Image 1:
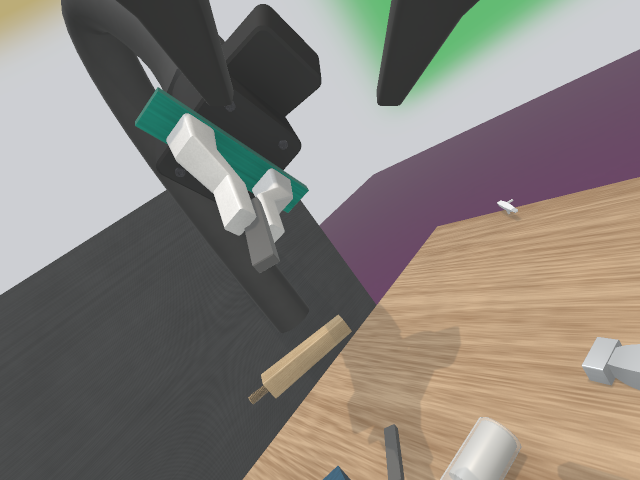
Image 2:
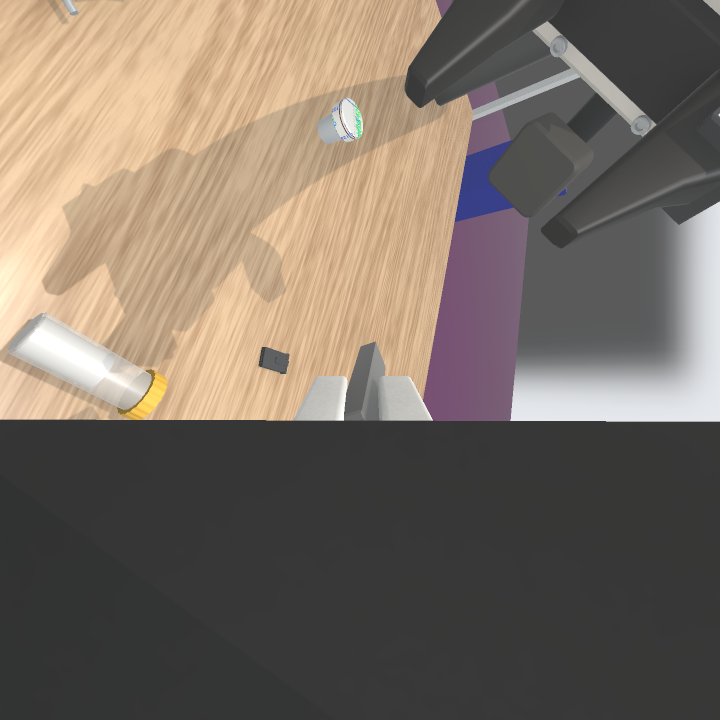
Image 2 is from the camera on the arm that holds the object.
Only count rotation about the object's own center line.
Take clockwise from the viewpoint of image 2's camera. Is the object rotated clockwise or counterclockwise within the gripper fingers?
counterclockwise
